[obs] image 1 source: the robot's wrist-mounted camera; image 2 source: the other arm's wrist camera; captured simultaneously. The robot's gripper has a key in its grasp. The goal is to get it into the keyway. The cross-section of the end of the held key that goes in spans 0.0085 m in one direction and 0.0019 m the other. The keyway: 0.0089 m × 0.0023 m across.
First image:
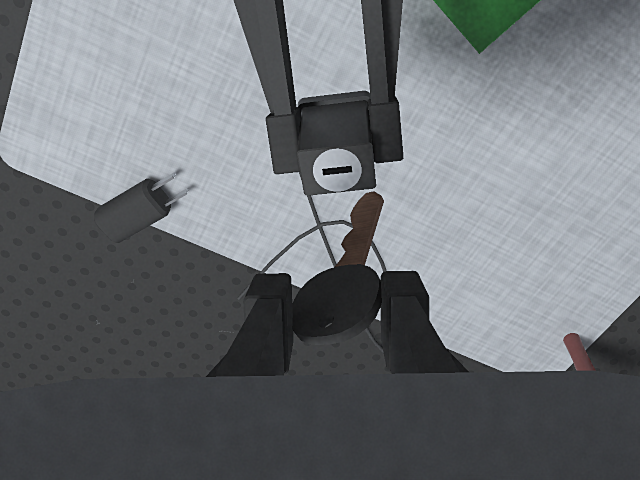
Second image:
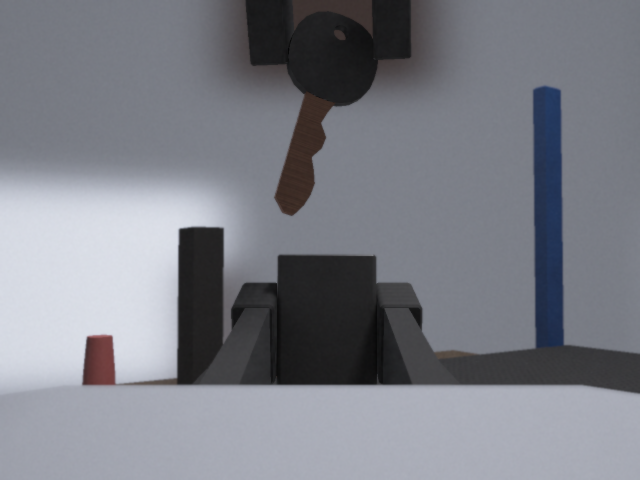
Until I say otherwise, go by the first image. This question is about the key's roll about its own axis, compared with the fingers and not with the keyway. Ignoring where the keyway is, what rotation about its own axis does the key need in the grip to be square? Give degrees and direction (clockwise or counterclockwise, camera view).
24° clockwise
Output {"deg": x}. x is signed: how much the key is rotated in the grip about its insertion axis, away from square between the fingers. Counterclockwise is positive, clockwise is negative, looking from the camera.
{"deg": 24}
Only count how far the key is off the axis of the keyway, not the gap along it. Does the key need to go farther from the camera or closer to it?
Closer to the camera, by 2.6 mm.
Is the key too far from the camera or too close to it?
Too far from the camera, by 2.6 mm.
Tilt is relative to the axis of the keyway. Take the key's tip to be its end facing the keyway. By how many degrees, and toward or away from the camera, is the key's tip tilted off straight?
8 degrees, toward the camera.
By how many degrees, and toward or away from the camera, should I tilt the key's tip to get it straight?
8 degrees, away from the camera.
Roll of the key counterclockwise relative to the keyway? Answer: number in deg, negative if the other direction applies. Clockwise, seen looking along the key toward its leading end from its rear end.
17
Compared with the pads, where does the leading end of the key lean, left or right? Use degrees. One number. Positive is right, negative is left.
15
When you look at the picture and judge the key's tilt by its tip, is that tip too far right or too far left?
The tip is too far right.
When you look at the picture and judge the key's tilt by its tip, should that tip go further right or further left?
The tip should go further left.
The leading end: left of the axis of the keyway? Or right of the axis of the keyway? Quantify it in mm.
right, 9.6 mm
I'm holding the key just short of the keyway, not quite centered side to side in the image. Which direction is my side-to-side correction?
Leftward.
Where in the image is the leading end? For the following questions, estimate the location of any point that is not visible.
(371, 194)
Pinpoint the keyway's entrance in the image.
(337, 170)
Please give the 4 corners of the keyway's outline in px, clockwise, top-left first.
(321, 168), (351, 165), (352, 172), (322, 175)
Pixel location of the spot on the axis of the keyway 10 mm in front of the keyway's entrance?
(337, 187)
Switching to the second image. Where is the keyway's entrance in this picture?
(327, 256)
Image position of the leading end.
(287, 213)
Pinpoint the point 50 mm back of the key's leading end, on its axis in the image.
(340, 31)
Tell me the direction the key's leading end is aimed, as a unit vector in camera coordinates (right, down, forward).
[-0.26, 0.95, -0.19]
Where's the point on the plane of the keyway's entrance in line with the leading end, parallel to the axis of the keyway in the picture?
(287, 257)
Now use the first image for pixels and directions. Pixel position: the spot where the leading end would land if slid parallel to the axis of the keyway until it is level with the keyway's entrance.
(369, 176)
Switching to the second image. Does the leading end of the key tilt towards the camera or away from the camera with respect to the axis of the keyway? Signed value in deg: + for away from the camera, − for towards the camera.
-6
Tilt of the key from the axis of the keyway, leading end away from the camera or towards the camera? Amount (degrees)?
towards, 6 degrees
